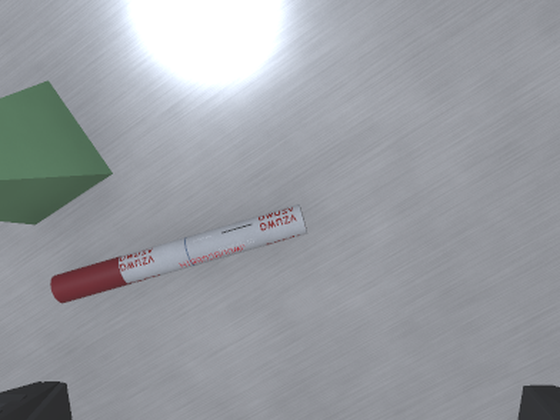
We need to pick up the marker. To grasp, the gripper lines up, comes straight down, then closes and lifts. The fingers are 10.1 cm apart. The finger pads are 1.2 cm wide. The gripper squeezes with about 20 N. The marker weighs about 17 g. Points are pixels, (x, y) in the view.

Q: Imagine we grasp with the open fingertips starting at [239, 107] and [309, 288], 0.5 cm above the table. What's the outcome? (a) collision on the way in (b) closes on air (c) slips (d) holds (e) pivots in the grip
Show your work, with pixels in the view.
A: Way in: clear.
The fingers overlap it by 1.1 cm from their tips.
Width at the pads: 1.5 cm
Once gripped, the pads press on it head-on.
Weight: about 17 g
Center of mass: [177, 255], 6.0 cm horizontally from the middle of where it's gripped
The pads can hold that.
Answer: d
